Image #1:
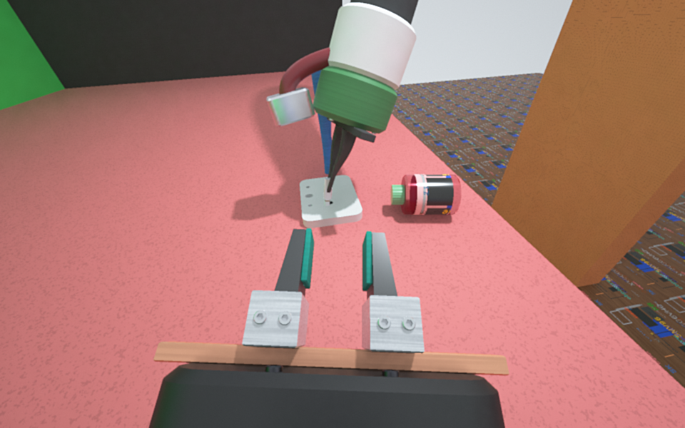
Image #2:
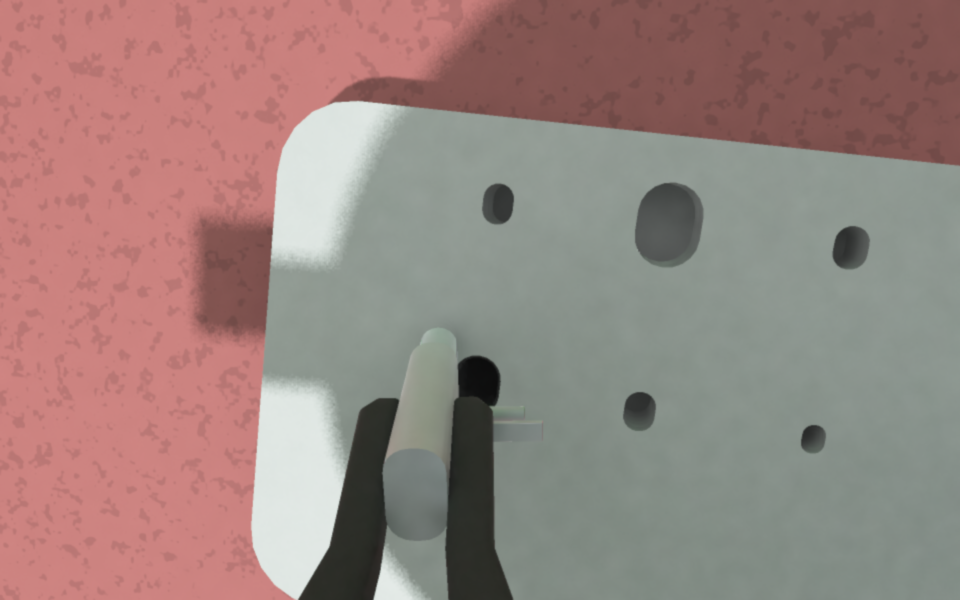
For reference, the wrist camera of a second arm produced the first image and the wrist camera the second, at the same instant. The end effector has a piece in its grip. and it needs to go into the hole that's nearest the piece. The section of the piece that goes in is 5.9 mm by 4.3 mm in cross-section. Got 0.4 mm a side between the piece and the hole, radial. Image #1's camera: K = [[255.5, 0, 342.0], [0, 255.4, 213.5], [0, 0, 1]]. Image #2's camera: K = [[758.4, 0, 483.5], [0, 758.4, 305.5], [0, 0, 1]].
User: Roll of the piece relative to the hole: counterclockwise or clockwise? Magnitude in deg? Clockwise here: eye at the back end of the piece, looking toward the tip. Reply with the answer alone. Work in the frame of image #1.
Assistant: counterclockwise, 7 deg
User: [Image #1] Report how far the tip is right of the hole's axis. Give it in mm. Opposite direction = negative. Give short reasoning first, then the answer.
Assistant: Tip at [326, 205], hole at [329, 202]
Gap along the axis ≈ 0.8 mm
Pushed straight in, it lands at [326, 205]
Its miss has a component of 3.1 px left
Scale that way ≈ 0.9 px/mm
Offset = 3.1 / 0.9 = 3.4 mm
Answer: -3.4
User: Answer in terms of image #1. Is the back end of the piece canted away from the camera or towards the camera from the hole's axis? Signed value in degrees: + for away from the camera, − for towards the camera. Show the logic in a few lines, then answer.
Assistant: Tip at [326, 205]
30 mm back along its center line: [329, 179]
If it were straight, that would be at [324, 181]
The difference has a component of 2.7 px away from the camera
At about 0.49 px/mm, that's 2.7 / 0.49 = 5.5 mm
Its back end leans asin(5.5 / 30) = 11° that way, so its tip points towards the camera
Answer: 11
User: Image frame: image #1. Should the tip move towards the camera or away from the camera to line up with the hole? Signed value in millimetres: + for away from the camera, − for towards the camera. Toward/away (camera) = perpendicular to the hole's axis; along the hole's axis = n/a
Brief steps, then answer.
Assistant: Image #1: tip at [326, 205], hole at [329, 202]
Image #2: tip at [439, 350], hole at [476, 385]
Let g be the gap along the axis, d the offset away from image #1's camera, and s the offset to the right in image #1
s ≈ -3.5 mm
In image #1 it looks -2.3 mm out along the axis: 0.81 g + 0.58 d = -2.3
In image #2 it looks -6.0 mm across the axis (right is positive): 0.92 d + 0.39 s = -6.0
Solving: g = 0.8 mm, d = -5.0 mm
Answer: 5.0
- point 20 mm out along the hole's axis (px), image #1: [328, 187]
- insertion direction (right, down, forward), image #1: [0.04, 0.78, 0.62]
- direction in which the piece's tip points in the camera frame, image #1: [-0.10, 0.89, 0.45]
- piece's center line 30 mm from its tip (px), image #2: [416, 492]
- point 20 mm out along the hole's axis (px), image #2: [439, 437]
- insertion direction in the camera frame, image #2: [0.16, -0.14, 0.98]
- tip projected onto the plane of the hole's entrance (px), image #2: [440, 348]
